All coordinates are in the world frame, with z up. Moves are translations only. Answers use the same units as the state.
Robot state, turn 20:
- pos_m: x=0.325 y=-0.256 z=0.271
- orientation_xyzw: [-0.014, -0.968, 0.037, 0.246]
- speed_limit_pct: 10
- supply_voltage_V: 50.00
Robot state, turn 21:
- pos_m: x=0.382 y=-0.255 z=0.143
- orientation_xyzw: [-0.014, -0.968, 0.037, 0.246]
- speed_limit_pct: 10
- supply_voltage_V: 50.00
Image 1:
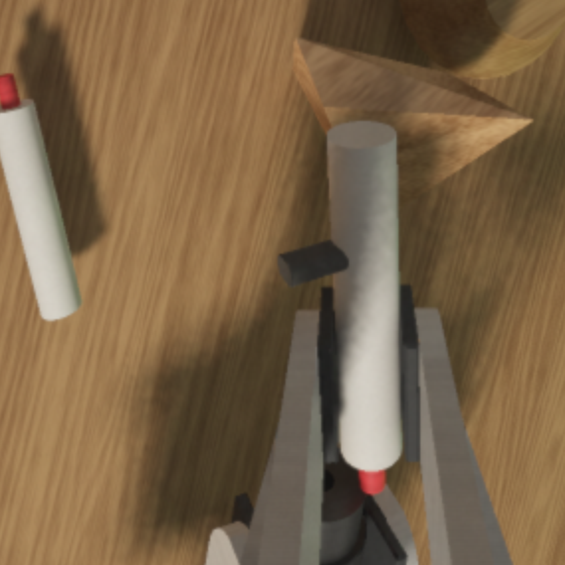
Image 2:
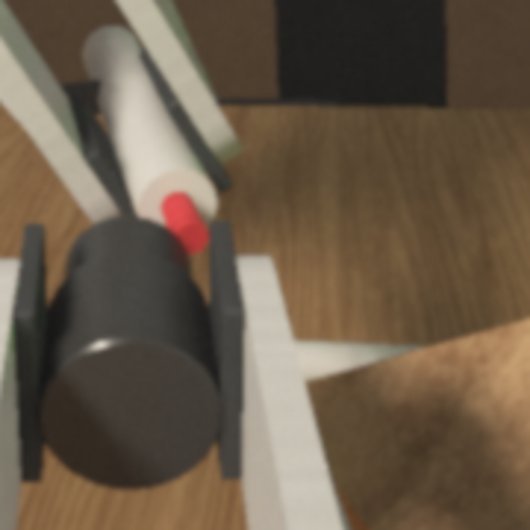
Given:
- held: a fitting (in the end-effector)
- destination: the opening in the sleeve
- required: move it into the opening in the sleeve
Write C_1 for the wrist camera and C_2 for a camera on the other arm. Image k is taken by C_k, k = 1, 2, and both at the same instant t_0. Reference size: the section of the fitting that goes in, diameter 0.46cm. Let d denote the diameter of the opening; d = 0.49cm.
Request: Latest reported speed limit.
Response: 10%
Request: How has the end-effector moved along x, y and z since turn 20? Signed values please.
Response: x=0.057 y=0.001 z=-0.128
